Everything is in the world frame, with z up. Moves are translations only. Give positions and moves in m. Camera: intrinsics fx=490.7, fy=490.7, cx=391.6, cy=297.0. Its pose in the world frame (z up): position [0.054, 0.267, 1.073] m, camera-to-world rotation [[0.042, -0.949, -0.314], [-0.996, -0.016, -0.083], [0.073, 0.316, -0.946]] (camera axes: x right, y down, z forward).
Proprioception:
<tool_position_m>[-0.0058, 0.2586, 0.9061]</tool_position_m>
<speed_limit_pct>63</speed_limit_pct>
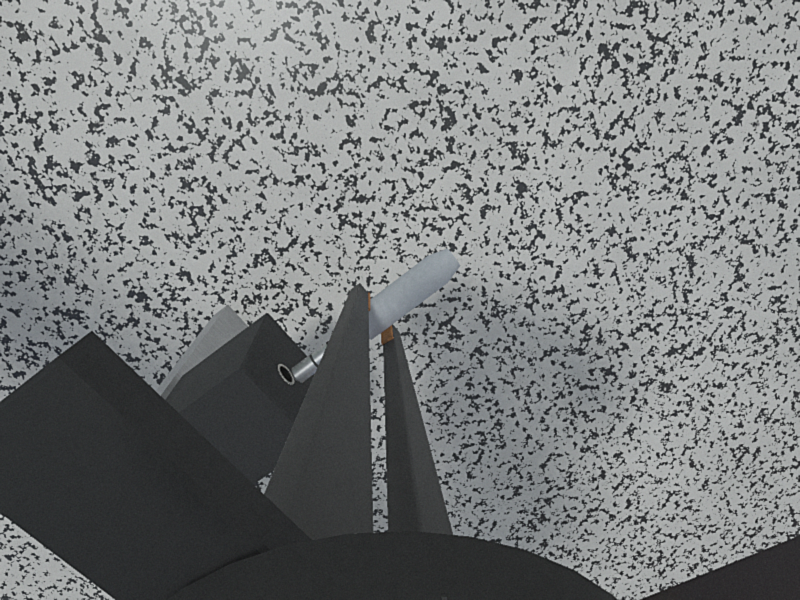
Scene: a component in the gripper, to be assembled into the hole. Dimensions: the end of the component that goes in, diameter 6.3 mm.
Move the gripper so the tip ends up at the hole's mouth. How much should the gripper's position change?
[0.0009, 0.0033, -0.0001]

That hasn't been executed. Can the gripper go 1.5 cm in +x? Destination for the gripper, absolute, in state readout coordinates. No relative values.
[0.0092, 0.2586, 0.9061]
